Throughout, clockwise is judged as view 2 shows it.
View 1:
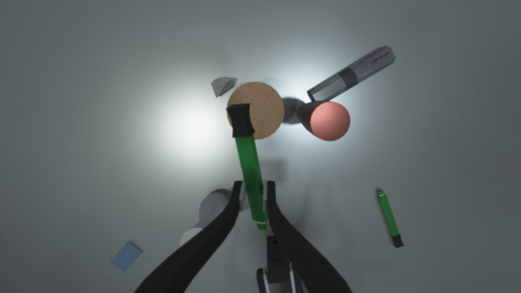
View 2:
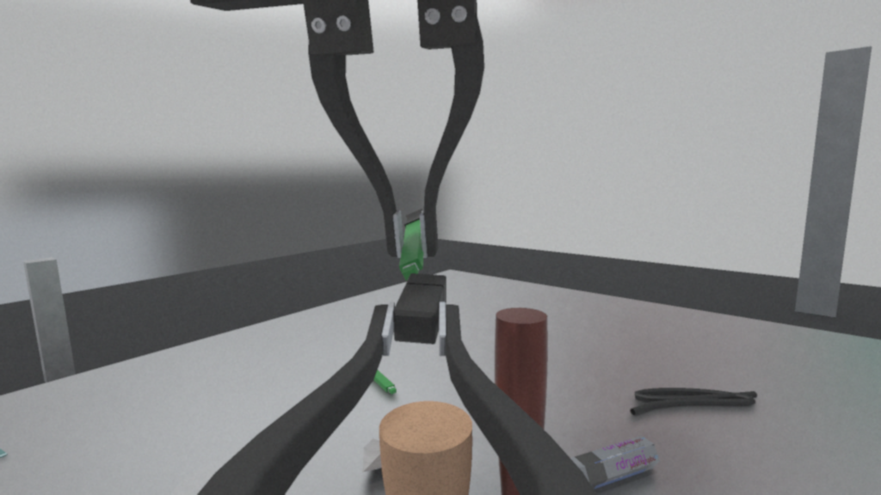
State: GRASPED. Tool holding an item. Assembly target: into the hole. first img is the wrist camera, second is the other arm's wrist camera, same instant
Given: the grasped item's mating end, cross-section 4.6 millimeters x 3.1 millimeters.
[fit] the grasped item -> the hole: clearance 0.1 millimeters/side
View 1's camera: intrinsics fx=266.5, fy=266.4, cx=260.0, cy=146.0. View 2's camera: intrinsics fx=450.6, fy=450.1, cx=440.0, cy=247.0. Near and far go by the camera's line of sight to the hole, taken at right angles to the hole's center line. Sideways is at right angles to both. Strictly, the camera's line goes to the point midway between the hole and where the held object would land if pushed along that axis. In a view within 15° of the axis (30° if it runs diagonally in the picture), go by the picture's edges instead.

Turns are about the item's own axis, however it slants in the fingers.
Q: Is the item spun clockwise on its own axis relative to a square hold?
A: No
